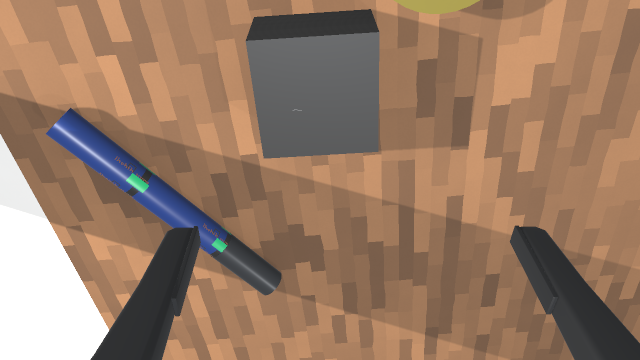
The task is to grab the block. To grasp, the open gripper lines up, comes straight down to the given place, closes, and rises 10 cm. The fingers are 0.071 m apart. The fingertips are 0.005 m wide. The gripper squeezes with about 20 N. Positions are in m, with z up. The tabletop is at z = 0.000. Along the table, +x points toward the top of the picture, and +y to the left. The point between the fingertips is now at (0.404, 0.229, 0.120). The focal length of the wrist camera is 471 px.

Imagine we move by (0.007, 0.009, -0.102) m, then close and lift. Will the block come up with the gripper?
Yes.

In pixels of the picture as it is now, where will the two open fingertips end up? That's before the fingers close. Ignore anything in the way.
(225, 48) and (404, 49)
